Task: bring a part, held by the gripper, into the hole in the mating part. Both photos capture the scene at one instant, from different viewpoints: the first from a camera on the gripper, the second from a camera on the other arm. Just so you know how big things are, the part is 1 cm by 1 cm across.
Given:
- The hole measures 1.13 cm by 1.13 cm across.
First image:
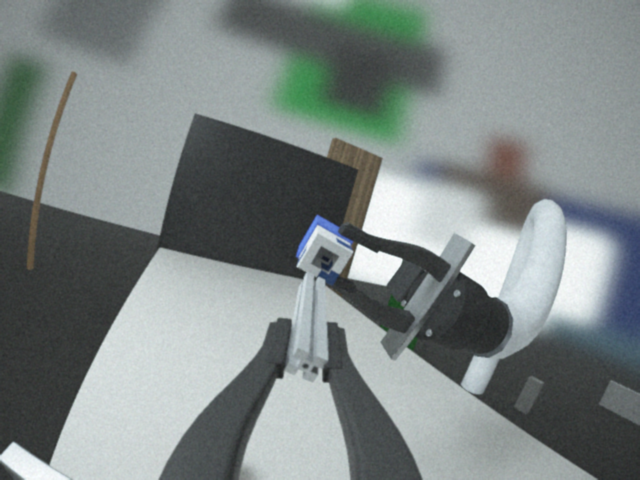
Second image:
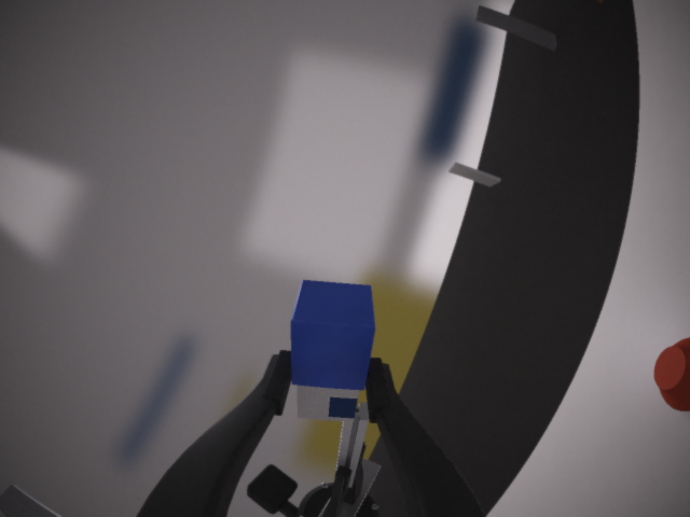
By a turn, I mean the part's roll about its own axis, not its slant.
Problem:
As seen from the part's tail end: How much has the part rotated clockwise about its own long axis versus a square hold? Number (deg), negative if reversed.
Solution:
22

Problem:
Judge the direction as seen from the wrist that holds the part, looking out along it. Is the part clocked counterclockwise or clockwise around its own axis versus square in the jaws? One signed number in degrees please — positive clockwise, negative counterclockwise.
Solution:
22
